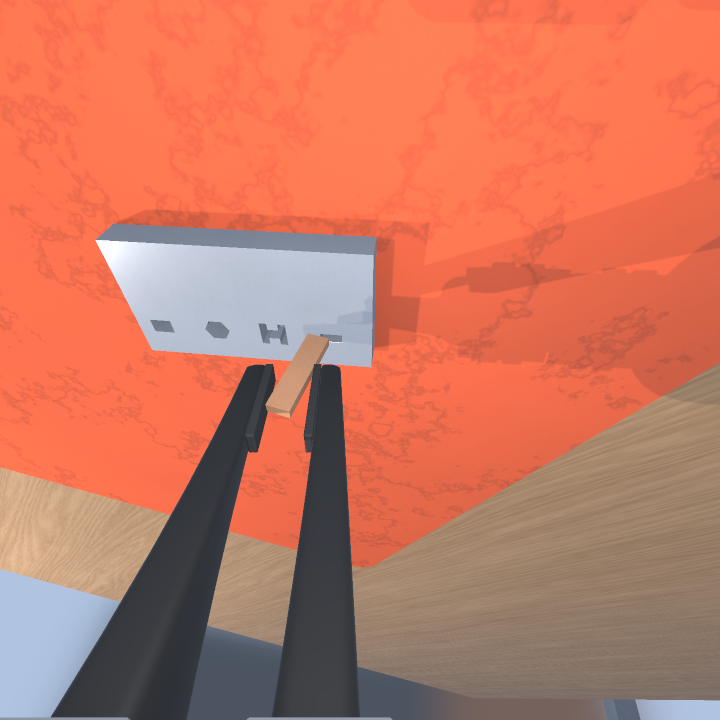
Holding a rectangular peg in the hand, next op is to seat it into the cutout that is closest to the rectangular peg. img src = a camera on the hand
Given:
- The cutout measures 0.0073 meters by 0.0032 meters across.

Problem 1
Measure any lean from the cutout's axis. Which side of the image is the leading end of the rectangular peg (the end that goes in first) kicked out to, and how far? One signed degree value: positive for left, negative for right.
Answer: -11°
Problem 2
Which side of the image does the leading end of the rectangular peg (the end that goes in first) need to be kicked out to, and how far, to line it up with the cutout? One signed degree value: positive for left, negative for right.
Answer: 11°
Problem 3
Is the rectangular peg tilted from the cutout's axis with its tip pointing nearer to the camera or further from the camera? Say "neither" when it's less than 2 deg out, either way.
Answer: nearer
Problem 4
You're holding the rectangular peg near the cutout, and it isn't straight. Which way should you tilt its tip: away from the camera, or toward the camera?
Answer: away
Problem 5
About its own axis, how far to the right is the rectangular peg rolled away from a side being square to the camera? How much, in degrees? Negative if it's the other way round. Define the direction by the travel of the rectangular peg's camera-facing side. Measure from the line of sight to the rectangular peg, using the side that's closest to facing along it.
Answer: -23
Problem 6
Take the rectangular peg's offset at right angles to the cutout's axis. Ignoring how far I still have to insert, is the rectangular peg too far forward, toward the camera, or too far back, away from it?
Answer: It's too far forward.
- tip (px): (318, 339)
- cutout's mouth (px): (331, 338)
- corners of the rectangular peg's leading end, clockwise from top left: (308, 333), (328, 338), (329, 345), (308, 340)
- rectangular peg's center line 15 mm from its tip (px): (299, 372)
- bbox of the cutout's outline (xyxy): [320, 334, 342, 342]
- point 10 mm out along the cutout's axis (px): (326, 359)
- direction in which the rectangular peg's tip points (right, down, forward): [0.30, -0.69, 0.66]
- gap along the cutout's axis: 7 mm
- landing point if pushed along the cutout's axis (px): (322, 325)
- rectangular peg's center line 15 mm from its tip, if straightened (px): (309, 373)
